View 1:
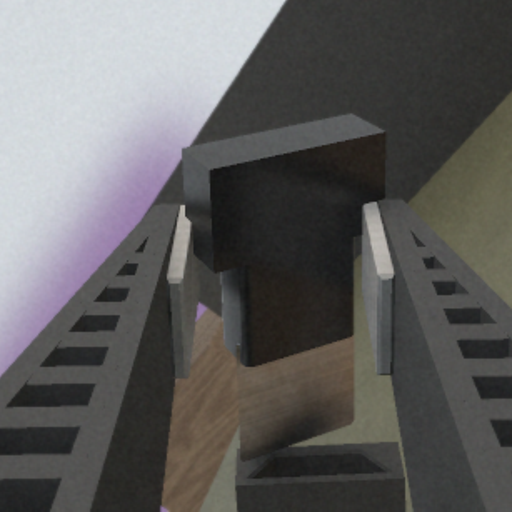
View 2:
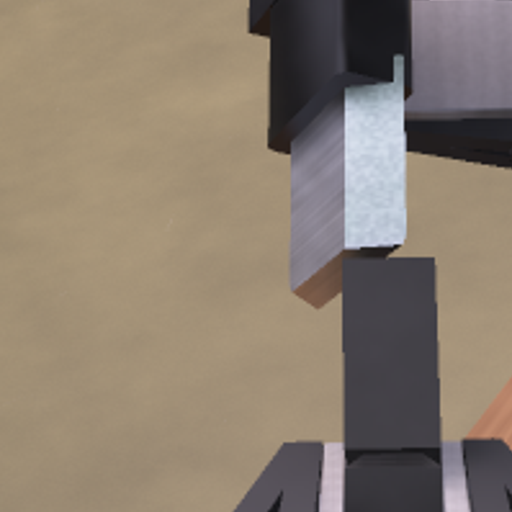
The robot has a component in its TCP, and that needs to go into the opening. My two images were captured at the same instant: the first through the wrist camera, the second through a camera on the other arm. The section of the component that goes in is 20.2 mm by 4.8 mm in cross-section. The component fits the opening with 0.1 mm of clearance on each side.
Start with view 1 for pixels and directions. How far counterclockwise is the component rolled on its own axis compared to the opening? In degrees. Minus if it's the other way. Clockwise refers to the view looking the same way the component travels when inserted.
27.6
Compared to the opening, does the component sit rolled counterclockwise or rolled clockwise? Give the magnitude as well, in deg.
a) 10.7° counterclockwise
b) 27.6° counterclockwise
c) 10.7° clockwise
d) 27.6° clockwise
b
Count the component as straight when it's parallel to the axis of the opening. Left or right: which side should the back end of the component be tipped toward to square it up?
Left
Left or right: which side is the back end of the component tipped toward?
Right
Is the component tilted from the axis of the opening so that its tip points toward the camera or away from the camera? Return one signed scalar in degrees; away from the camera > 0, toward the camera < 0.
0.6
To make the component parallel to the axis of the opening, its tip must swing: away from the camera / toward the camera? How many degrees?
toward, 0.6°
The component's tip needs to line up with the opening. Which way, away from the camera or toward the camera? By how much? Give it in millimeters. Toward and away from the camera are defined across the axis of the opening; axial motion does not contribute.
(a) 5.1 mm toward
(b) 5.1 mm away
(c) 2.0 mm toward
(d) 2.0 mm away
a
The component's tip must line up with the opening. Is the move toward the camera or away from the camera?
toward
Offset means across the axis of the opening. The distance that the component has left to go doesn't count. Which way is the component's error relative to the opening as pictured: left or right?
Left
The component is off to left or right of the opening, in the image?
Left
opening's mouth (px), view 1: (318, 463)
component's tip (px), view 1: (291, 434)
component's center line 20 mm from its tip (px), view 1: (289, 322)
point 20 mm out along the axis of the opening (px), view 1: (312, 348)
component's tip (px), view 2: (337, 275)
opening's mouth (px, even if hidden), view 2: (389, 302)
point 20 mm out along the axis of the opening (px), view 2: (385, 123)
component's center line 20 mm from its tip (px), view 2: (338, 97)
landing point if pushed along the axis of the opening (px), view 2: (338, 290)
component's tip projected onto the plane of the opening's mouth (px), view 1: (292, 443)
